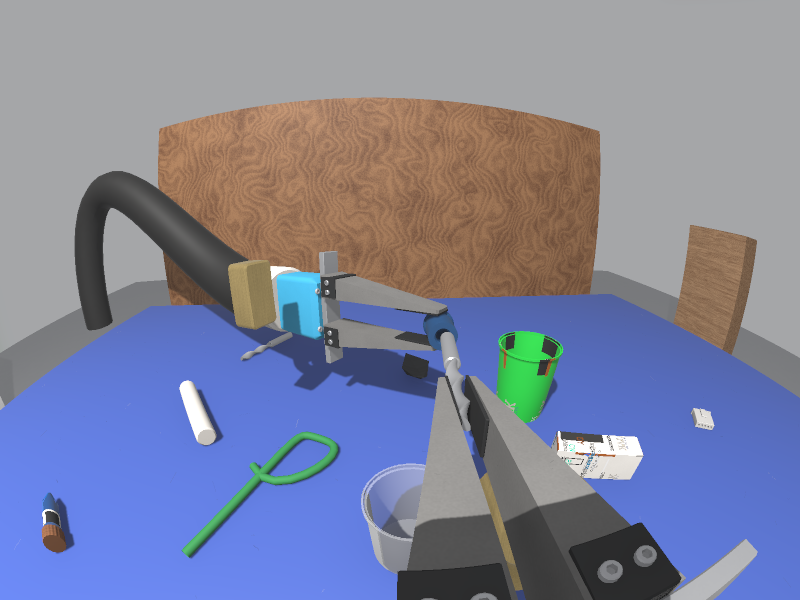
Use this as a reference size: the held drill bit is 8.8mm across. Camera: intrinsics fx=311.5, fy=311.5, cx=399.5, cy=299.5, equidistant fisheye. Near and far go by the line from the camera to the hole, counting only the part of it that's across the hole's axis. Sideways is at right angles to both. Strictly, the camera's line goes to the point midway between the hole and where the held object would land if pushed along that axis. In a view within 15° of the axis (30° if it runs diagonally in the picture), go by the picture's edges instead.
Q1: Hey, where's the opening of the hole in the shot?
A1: x=443, y=336
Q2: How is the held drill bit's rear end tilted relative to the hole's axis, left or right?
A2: Left
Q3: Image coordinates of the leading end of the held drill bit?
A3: x=447, y=338
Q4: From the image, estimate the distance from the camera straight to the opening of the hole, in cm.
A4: 19.9 cm
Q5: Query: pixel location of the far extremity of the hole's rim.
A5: x=445, y=342
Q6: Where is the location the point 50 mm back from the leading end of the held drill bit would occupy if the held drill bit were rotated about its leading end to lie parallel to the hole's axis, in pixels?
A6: x=461, y=372
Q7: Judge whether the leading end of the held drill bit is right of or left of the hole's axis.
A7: Right
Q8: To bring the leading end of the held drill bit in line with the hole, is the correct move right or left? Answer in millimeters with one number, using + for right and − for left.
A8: -2
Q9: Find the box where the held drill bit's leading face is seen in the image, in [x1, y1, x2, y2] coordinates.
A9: [441, 332, 452, 343]
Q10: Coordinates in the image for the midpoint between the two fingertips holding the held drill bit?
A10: x=455, y=392
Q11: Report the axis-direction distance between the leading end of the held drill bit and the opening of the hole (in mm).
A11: 3 mm
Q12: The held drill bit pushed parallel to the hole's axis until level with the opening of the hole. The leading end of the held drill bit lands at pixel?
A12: x=446, y=336
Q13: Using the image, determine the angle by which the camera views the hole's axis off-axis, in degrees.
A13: 20.6 degrees
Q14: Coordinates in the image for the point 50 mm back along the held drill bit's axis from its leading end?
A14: x=453, y=372
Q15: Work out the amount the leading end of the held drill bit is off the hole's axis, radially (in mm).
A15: 2 mm
